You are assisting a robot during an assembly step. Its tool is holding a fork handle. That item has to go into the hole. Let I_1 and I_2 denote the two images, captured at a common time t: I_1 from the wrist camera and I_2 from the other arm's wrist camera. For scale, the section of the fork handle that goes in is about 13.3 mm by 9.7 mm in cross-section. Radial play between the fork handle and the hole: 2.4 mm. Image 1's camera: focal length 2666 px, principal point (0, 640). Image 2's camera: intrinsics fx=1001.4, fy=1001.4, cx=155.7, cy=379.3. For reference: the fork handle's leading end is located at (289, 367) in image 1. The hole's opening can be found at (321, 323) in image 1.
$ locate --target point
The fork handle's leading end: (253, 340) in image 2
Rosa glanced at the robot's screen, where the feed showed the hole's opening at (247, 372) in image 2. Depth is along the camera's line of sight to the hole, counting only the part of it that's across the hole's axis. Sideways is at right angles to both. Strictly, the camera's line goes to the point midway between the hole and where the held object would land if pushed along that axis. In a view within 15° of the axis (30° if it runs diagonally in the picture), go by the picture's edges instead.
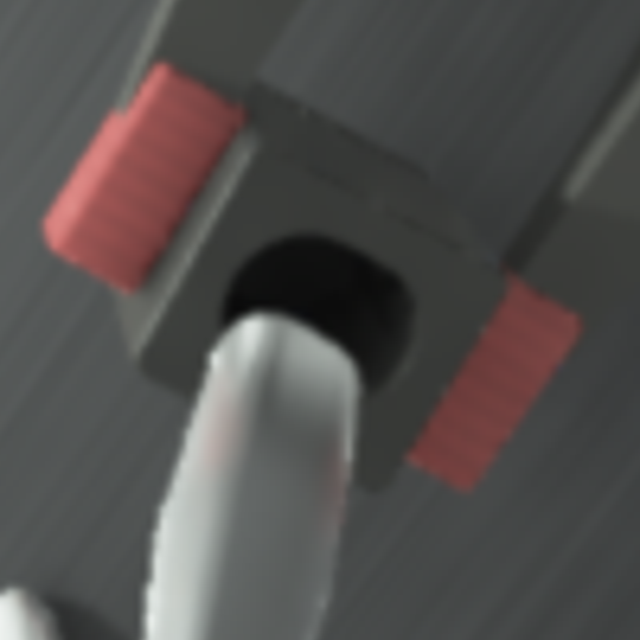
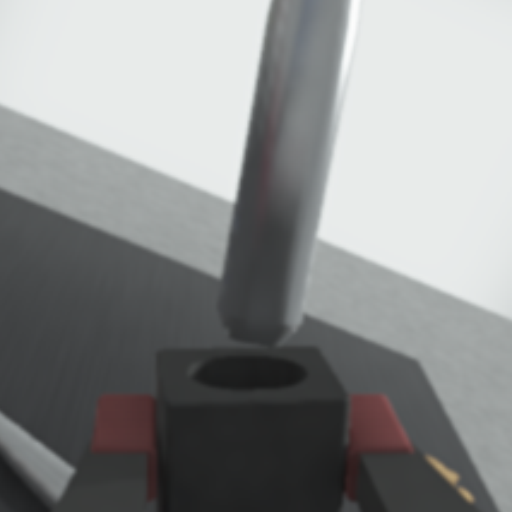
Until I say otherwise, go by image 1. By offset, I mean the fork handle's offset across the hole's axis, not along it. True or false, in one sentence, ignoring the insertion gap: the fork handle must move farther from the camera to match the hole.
False, it must not move farther from the camera.

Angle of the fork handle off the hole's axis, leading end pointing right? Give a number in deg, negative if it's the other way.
11

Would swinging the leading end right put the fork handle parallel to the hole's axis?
No

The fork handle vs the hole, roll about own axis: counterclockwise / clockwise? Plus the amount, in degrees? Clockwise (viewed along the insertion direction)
Clockwise, 3 degrees
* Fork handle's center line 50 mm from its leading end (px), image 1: (240, 579)
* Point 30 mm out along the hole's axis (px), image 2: (254, 172)
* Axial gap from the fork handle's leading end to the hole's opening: 3.6 mm
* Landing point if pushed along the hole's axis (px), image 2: (253, 362)
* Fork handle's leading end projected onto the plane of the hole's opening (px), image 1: (284, 355)

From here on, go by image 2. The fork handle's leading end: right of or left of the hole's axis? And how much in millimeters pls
Right, 0.8 mm

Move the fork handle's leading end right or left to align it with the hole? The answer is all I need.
Left

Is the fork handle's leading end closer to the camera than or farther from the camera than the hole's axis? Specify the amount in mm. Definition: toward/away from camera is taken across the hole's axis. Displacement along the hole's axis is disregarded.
Farther, 4.2 mm

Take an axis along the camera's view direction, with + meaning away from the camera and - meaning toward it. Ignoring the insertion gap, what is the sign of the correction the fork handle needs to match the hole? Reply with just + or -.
-
